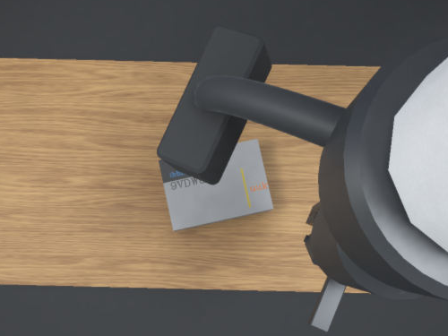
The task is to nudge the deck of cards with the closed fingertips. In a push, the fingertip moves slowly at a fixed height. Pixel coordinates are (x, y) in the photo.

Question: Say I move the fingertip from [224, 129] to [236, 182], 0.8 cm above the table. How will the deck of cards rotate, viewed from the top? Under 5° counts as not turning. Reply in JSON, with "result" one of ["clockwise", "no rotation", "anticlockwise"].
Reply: {"result": "clockwise"}

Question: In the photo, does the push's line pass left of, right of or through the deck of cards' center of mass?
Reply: Right of it

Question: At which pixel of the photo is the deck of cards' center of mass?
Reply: [215, 185]
